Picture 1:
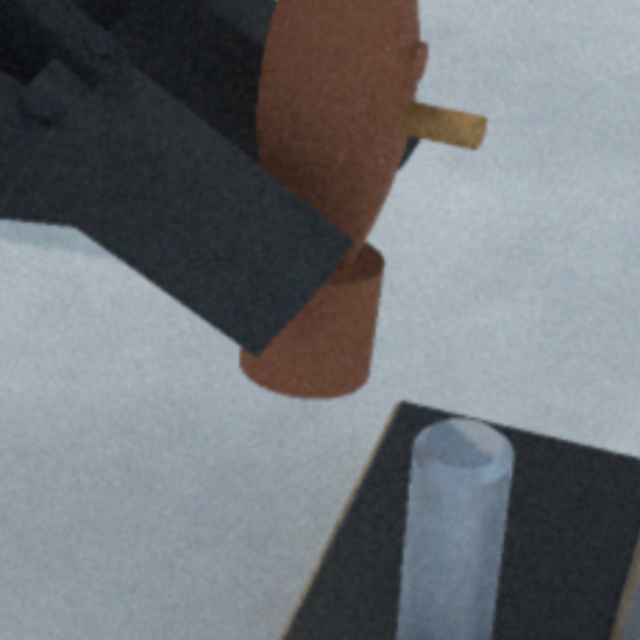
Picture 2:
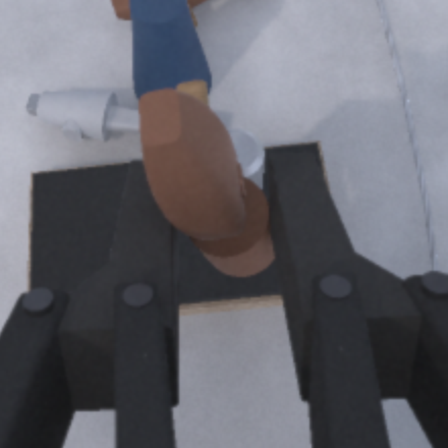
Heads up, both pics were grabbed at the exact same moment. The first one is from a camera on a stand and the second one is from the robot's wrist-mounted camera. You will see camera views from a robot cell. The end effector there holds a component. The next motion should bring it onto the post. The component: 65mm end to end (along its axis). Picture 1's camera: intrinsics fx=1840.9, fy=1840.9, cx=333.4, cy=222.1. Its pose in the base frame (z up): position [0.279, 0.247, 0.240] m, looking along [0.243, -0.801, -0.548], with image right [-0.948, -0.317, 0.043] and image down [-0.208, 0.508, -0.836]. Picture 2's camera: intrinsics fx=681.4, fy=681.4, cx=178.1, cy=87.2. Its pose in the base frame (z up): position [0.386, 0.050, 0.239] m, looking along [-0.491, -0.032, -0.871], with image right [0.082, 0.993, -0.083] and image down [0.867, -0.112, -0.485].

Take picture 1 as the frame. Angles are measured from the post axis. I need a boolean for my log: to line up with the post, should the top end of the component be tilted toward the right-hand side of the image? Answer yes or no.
no

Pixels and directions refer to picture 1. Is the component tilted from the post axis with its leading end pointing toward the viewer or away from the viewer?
toward

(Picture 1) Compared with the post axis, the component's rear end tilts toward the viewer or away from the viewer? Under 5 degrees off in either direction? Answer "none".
away

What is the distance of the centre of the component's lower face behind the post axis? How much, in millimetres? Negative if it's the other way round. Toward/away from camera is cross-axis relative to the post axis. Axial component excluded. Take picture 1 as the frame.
+8

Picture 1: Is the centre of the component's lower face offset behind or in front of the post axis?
behind
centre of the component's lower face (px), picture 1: (304, 368)
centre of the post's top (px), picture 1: (464, 443)
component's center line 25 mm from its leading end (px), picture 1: (324, 201)
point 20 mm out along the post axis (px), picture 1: (476, 323)
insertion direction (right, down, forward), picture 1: [-0.04, 0.84, 0.55]
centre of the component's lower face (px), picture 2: (241, 237)
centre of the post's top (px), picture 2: (237, 150)
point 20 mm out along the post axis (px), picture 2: (236, 115)
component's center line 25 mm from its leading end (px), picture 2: (217, 202)
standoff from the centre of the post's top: 5 mm
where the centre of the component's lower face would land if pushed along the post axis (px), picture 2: (241, 243)
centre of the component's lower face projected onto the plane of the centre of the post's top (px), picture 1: (303, 394)

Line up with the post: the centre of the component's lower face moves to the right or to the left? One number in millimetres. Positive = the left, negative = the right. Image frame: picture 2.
+1
